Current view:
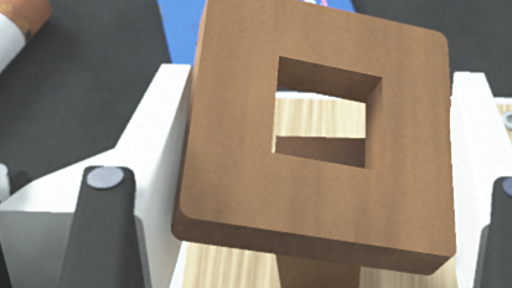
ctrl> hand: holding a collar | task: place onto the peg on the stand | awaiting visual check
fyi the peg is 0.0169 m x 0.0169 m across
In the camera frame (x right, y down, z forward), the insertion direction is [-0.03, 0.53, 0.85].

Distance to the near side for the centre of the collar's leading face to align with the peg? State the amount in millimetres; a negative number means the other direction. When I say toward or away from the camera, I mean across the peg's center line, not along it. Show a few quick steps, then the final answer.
Leading end at (314, 138), peg at (318, 177)
Gap along the axis ≈ 11.8 mm
Pushed straight on, it lands at (315, 169)
Its miss has a component of 7.6 px to the far side
Scale that way ≈ 4.88 px/mm
Offset = 7.6 / 4.88 = 1.6 mm
So: 1.6

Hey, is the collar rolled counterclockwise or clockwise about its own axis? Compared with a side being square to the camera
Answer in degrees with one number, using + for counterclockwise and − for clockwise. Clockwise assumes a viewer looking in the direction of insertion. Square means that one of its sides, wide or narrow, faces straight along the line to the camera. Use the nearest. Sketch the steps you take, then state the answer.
Across its leading end, its midline runs from (186, 115) to (432, 160)
Square to the camera, that would run from (204, 72) to (423, 204)
So it's rolled about 24° counterclockwise
So: 24

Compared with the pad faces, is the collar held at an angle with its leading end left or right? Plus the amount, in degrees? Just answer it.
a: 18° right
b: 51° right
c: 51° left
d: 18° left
d

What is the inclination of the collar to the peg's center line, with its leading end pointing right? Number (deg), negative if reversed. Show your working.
Leading end at (314, 138)
10 mm back along its center line: (331, 109)
If it were straight, that would be at (313, 109)
The difference has a component of 18.6 px right
At about 6.13 px/mm, that's 18.6 / 6.13 = 3.0 mm
Its rear end leans asin(3.0 / 10) = 17° that way, so its leading end points left
So: -17

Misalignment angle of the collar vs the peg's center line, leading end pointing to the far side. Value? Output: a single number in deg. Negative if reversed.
0

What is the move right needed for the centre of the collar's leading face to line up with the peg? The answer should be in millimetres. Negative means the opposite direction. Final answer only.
0.6

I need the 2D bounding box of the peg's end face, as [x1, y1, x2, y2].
[269, 135, 365, 221]

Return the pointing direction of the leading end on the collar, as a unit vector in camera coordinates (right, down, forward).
[-0.33, 0.52, 0.79]

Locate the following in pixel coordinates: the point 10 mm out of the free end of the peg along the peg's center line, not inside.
(318, 151)

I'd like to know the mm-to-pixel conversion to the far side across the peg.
4.9

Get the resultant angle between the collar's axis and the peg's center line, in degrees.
18
